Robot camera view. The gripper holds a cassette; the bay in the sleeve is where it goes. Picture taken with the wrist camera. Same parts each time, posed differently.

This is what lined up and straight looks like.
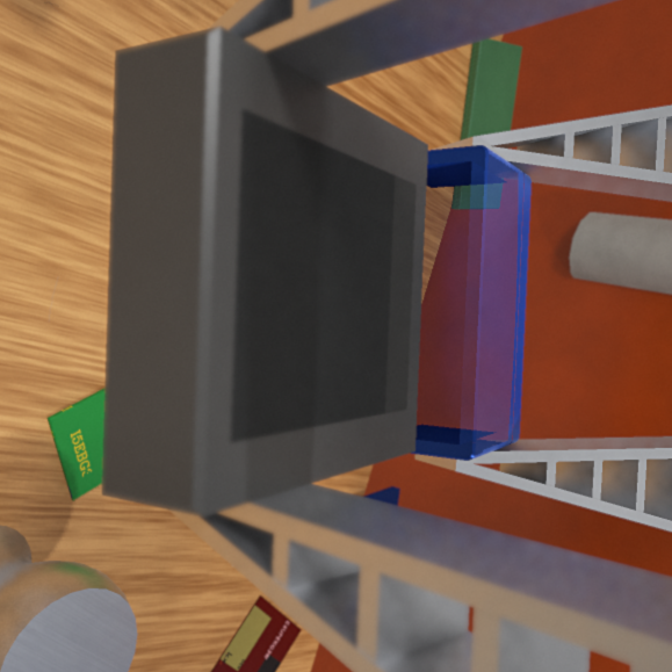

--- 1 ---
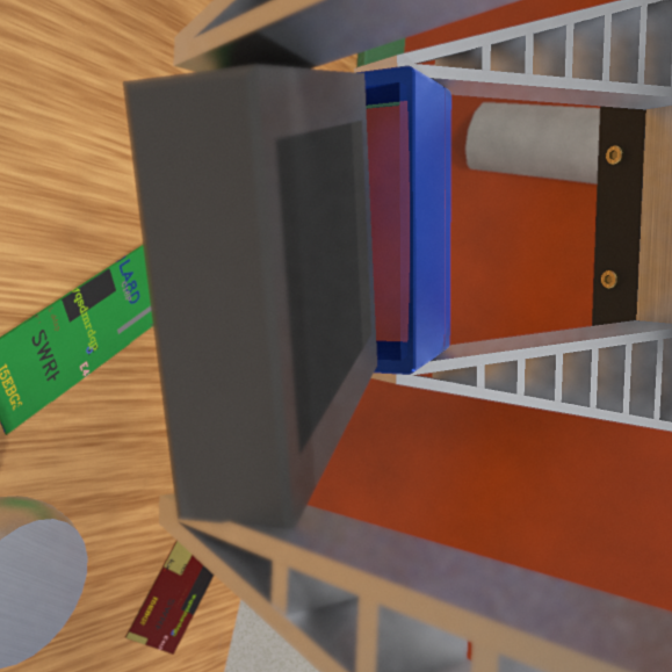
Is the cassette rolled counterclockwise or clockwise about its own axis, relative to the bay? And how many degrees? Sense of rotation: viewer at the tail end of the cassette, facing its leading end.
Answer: 0 degrees

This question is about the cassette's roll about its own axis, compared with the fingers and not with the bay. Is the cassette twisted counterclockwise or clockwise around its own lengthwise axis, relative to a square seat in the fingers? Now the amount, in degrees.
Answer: 2 degrees counterclockwise

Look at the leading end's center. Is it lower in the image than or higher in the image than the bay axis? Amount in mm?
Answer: 0.0 mm
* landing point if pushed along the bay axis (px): (359, 226)

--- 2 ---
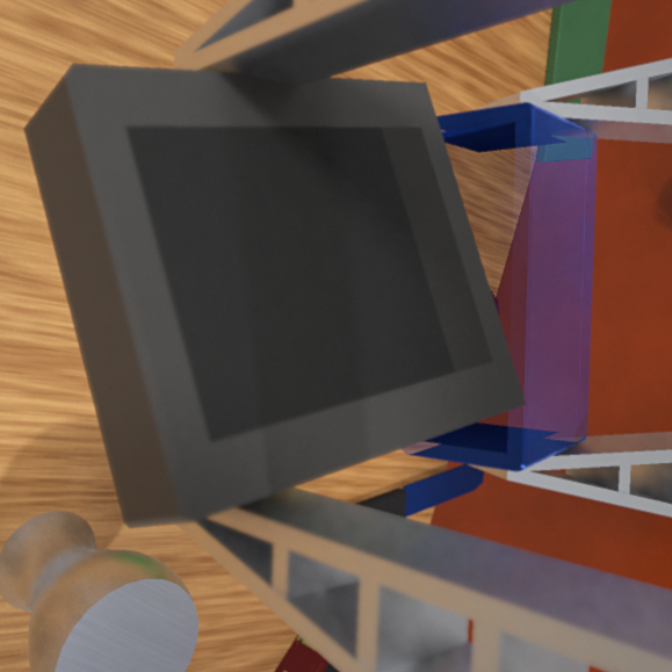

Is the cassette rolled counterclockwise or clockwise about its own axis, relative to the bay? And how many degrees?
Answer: 18 degrees counterclockwise

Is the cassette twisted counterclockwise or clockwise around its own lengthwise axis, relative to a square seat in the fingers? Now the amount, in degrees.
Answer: 16 degrees counterclockwise

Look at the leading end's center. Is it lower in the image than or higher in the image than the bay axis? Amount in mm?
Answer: 5.1 mm higher
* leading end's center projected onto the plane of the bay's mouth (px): (463, 256)

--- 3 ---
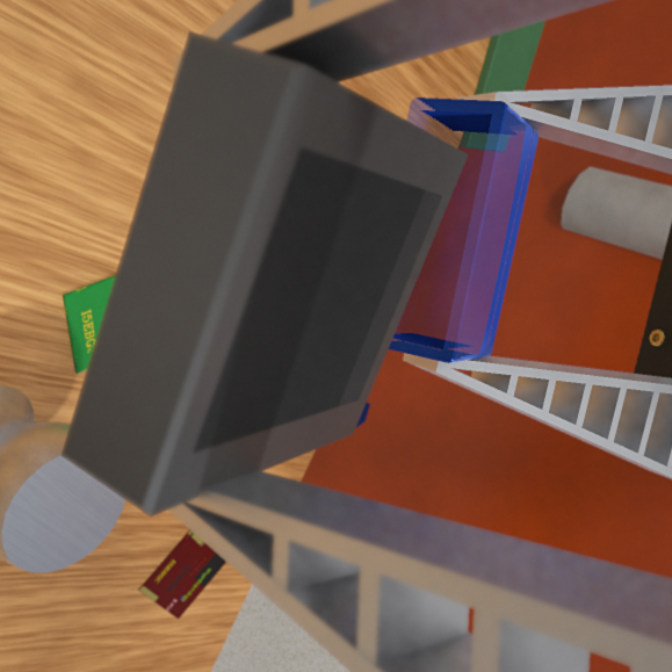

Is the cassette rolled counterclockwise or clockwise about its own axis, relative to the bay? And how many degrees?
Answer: 12 degrees clockwise

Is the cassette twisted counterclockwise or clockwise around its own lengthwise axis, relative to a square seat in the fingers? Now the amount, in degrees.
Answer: 22 degrees clockwise

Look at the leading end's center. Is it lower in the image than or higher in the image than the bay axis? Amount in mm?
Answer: 12.0 mm lower
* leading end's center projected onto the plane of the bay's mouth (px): (456, 292)
